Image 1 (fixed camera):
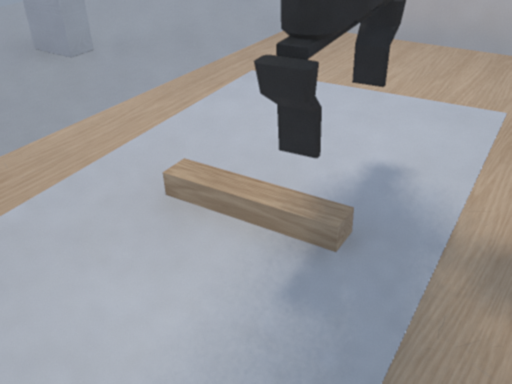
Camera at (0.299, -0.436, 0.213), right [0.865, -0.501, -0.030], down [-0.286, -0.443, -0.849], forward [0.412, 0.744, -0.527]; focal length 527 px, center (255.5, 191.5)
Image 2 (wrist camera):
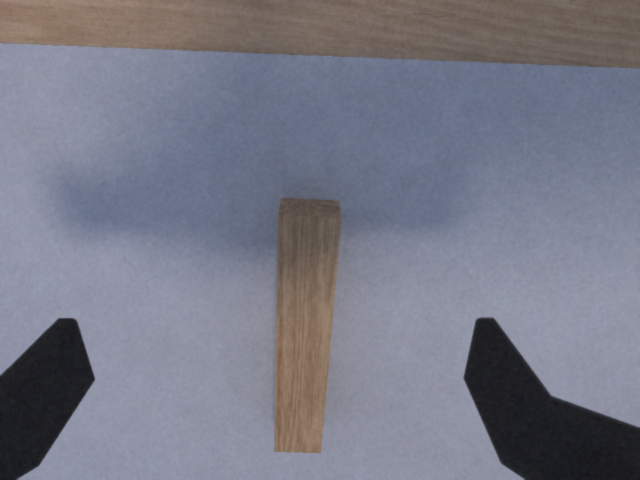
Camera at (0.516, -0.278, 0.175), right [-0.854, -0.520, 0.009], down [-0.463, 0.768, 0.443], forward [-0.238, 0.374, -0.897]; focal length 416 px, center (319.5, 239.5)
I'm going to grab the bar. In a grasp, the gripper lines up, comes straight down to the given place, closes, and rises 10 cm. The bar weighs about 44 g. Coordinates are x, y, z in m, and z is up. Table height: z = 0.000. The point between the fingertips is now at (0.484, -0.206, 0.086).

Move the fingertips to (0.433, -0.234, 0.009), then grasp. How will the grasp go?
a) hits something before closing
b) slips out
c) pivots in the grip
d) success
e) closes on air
a

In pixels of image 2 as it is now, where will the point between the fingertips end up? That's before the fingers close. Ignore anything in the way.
(423, 238)

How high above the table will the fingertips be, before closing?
0.009 m
